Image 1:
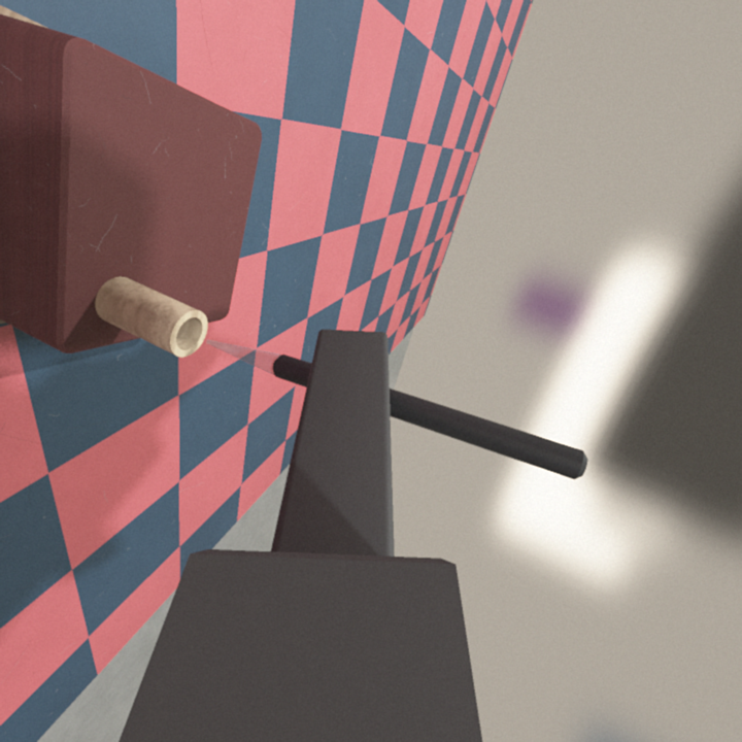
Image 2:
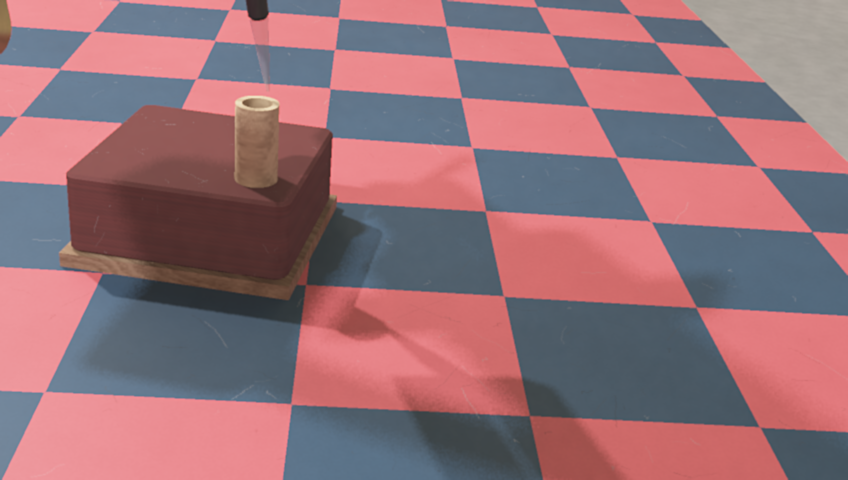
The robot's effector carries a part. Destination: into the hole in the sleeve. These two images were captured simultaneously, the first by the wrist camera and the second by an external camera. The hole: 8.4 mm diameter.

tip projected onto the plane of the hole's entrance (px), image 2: (268, 99)
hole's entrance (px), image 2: (257, 103)
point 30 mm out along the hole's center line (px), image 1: (297, 384)
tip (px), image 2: (268, 91)
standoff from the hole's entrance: 2 mm

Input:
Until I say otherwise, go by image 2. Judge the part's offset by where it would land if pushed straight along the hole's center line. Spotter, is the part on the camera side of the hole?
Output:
No

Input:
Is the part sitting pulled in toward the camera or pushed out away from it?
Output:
Pushed out away from the camera, 3 mm.
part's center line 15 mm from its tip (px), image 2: (261, 38)
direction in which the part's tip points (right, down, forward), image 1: [-0.91, -0.28, 0.30]
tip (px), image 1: (207, 341)
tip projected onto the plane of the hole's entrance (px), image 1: (200, 338)

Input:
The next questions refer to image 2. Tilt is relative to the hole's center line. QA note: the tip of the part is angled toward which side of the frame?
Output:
Right
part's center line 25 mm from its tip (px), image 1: (294, 370)
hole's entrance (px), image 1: (189, 333)

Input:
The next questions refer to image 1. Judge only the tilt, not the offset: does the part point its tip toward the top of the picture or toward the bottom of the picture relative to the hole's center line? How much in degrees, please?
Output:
6 degrees down

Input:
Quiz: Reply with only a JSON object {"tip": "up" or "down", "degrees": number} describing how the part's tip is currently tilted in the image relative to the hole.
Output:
{"tip": "down", "degrees": 6}
